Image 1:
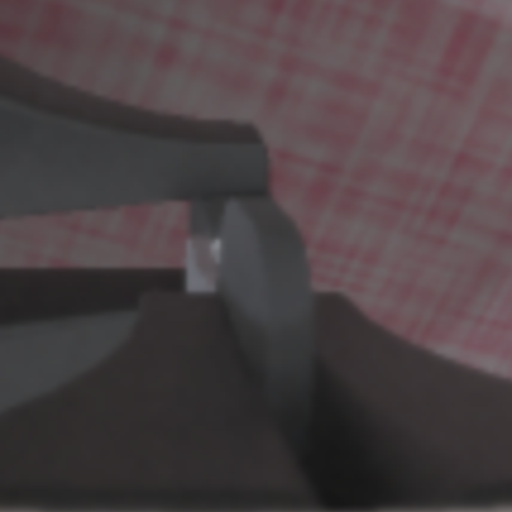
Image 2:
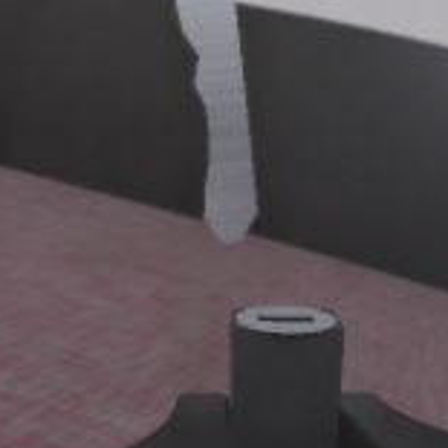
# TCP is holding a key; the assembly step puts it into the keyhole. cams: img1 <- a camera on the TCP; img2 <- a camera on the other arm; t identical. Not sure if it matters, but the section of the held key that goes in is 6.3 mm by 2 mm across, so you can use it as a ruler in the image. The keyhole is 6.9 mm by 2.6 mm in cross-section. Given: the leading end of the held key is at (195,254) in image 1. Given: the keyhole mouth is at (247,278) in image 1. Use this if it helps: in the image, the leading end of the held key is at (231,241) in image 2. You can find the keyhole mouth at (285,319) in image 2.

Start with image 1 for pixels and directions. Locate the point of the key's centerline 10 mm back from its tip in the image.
(205,277)
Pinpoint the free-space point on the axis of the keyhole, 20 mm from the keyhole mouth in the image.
(270,347)
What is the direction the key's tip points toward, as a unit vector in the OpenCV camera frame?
[-0.02, -0.09, 1.00]
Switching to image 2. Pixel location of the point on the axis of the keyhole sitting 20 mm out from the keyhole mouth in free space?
(290,154)
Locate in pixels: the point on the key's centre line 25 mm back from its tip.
(206,14)
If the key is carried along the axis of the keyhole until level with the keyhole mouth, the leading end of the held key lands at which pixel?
(229,335)
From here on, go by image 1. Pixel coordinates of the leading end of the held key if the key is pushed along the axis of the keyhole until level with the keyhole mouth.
(187,222)
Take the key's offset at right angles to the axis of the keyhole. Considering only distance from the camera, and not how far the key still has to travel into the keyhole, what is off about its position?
It is too close to the camera
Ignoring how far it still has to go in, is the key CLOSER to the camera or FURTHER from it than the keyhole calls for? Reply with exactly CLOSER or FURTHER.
CLOSER
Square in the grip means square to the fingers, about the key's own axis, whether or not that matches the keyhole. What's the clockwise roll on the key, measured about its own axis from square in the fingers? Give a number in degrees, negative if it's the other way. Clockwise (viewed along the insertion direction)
-0.1
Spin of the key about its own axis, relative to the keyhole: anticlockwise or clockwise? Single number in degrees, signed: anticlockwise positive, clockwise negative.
-3.5
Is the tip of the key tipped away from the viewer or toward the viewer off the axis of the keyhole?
away
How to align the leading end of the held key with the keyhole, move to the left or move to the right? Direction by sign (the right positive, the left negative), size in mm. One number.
5
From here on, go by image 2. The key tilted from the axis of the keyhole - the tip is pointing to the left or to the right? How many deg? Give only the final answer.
right, 6.6°
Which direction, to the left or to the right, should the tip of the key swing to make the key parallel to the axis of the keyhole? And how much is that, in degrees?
left, 6.6°
